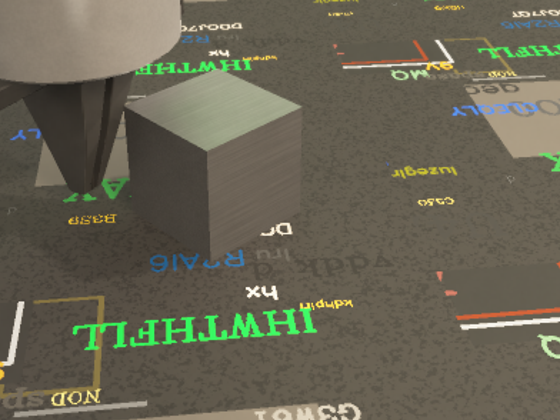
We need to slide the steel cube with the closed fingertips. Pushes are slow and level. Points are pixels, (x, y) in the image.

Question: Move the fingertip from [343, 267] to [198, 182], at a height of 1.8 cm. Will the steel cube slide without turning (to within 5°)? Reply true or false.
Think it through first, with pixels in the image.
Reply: In the image, it goes mostly left.
The center of mass is at [214, 160].
The push's line passes below the center of mass.
Pushing left, below the center of mass, turns it clockwise.
Answer: false
